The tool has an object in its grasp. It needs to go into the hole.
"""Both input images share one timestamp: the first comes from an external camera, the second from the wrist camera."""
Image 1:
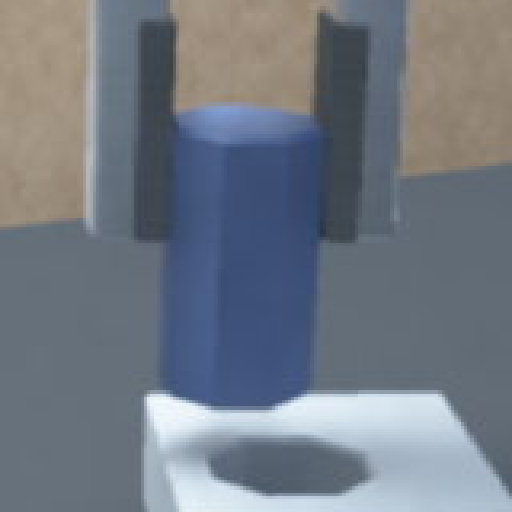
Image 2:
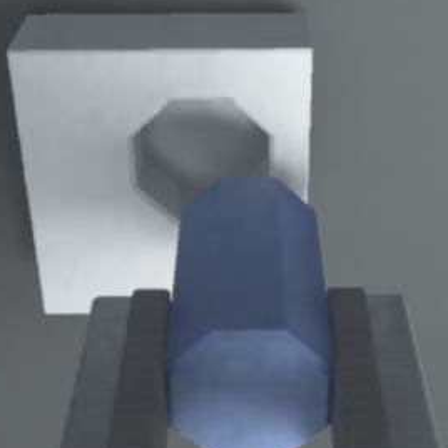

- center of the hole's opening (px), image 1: [289, 465]
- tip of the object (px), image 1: [233, 388]
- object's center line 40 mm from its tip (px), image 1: [243, 173]
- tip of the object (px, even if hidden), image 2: [248, 232]
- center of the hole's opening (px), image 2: [202, 163]
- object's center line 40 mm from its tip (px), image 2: [249, 362]
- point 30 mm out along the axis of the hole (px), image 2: [195, 243]
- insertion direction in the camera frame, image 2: [0.00, -0.51, 0.86]
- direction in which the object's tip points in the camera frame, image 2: [0.00, -0.51, 0.86]
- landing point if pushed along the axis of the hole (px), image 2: [248, 203]
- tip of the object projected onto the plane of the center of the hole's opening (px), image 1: [230, 446]
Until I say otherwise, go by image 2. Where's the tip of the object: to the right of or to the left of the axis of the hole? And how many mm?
right, 9.9 mm
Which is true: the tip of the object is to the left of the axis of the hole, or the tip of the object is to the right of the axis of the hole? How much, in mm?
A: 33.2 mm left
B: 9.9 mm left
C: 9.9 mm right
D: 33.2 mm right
C
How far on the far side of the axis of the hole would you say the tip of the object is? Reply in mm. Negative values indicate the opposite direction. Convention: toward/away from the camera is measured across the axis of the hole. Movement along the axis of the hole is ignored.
9.1
